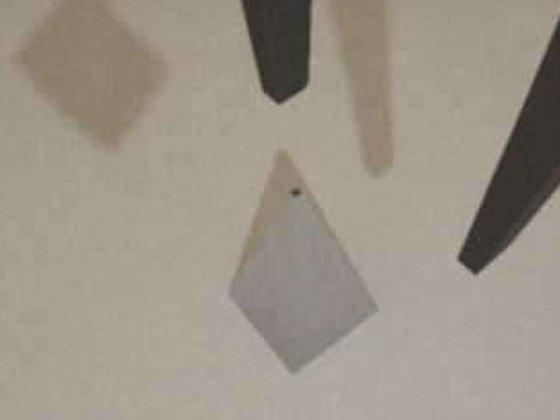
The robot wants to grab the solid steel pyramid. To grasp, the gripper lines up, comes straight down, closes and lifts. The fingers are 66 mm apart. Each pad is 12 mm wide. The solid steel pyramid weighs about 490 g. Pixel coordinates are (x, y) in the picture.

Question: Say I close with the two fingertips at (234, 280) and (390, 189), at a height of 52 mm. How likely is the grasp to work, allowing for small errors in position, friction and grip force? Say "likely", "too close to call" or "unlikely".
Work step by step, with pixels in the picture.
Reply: Way in: clear.
The fingers overlap it by 27 mm from their tips.
Width at the pads: 17 mm
Once gripped, the pads press on it about 15° from head-on.
Weight: about 490 g
Center of mass: (301, 280), 1 mm horizontally from the middle of where it's gripped
The pads can hold that.
Answer: likely
